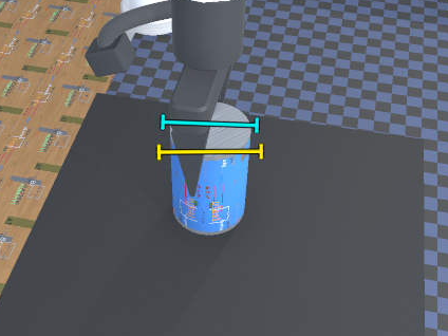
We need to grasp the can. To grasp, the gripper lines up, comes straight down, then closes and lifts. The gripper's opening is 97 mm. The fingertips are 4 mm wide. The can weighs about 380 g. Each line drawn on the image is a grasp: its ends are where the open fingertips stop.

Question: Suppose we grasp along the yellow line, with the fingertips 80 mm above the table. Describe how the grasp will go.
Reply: It's held firmly, and lifts cleanly.
